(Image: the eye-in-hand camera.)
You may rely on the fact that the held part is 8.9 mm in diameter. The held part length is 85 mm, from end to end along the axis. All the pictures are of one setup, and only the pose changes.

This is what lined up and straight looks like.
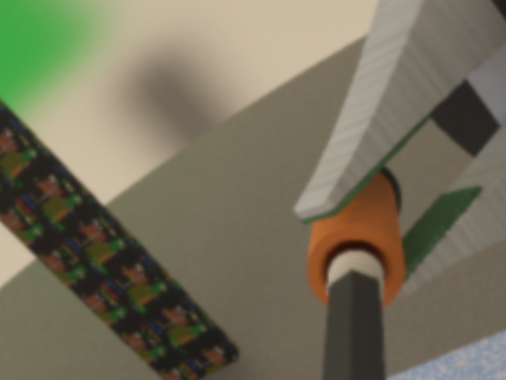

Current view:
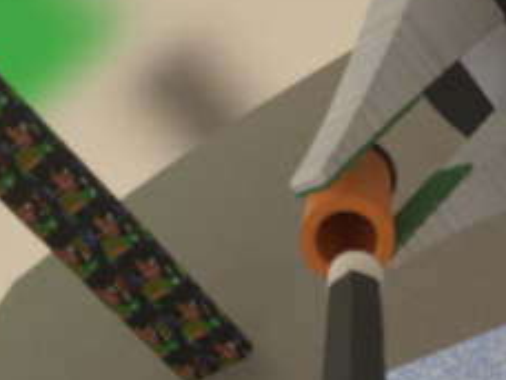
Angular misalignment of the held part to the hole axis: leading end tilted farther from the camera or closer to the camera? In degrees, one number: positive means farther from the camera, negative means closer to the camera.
0.2
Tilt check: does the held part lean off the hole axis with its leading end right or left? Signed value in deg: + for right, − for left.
-1.2
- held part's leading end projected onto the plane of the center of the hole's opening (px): [356, 256]

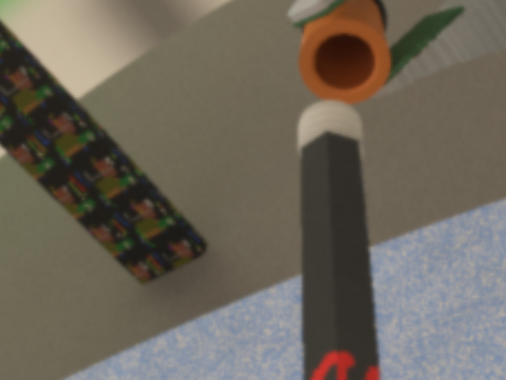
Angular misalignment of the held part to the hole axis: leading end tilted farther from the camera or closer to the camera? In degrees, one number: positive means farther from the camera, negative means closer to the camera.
-15.1
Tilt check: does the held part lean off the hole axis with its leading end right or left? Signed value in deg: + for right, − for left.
-2.4
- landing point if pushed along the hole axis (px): [331, 67]

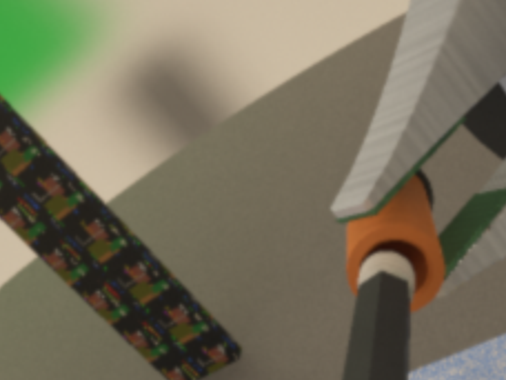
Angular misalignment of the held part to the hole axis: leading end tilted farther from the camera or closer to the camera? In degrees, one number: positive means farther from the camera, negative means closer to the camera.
0.6
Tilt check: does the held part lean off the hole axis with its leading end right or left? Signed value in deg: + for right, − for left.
4.1
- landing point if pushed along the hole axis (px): [386, 273]

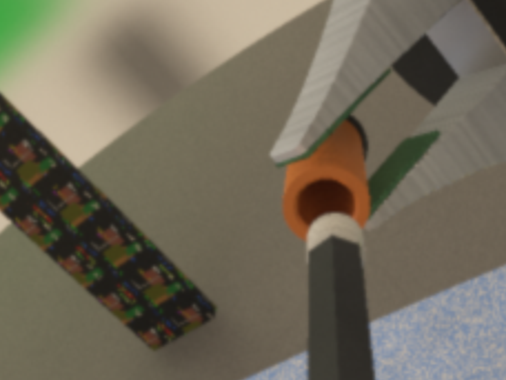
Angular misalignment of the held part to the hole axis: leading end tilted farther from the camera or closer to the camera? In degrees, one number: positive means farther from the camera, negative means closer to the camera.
-2.3
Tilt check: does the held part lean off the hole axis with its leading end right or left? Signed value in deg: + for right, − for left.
-0.8
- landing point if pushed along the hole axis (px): [333, 190]

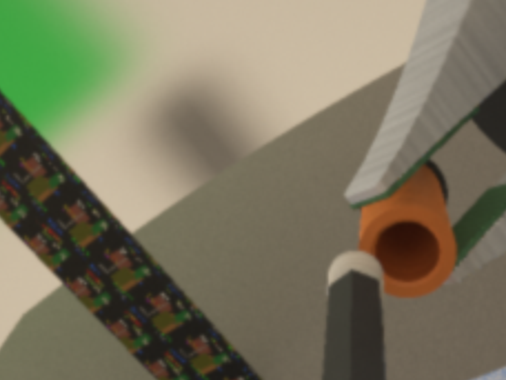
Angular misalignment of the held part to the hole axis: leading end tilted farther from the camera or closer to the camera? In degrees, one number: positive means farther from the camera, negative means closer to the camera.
-2.7
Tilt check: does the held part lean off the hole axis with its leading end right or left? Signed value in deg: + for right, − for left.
-1.8
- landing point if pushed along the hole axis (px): [356, 269]

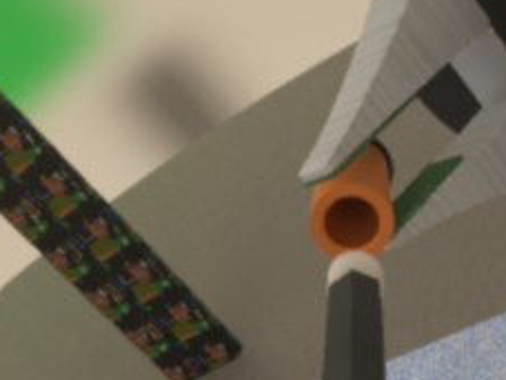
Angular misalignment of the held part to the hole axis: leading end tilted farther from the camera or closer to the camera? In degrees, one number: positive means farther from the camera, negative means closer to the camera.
0.0
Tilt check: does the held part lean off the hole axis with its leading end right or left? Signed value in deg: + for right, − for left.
-0.2
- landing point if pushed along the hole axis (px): [356, 223]

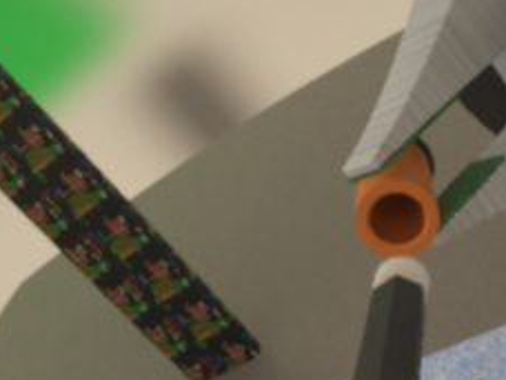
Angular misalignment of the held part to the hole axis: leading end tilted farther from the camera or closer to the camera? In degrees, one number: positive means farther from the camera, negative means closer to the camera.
0.8
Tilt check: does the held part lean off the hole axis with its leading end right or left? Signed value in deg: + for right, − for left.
4.5
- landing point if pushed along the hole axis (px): [399, 228]
